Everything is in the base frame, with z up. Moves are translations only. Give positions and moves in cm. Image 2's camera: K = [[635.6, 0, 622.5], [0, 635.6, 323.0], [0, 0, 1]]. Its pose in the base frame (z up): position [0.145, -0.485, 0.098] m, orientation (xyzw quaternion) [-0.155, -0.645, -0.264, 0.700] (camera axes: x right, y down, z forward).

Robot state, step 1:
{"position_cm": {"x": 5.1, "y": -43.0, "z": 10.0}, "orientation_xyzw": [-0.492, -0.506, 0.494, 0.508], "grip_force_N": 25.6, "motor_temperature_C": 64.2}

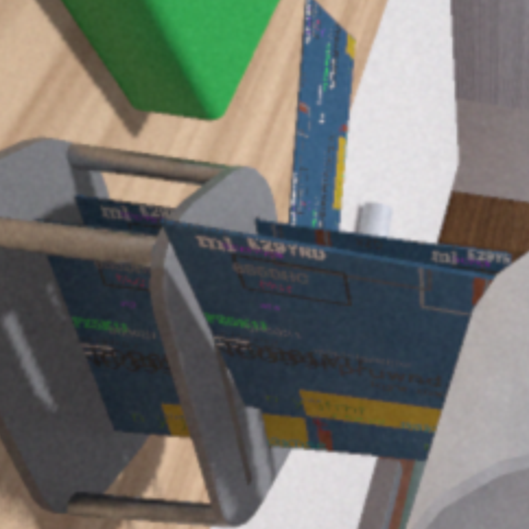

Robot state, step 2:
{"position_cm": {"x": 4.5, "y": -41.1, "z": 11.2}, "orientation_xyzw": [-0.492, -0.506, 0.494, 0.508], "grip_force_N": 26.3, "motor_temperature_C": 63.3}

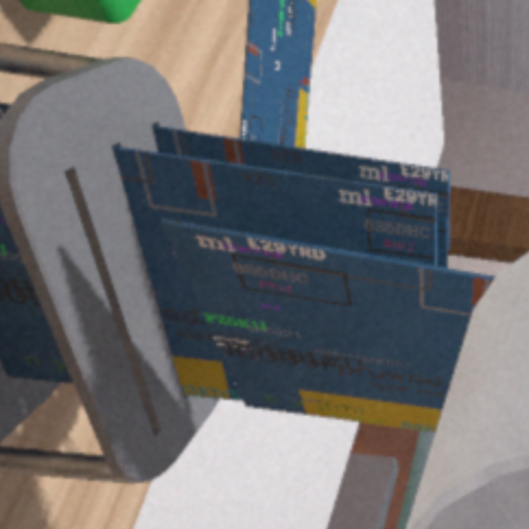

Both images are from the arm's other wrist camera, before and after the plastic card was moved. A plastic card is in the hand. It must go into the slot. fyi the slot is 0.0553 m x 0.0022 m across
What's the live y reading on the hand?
-41.1
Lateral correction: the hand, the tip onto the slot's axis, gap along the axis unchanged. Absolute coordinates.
{"x": 4.7, "y": -41.2, "z": 11.2}
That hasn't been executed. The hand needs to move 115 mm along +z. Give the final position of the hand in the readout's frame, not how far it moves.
{"x": 4.5, "y": -41.1, "z": 22.7}
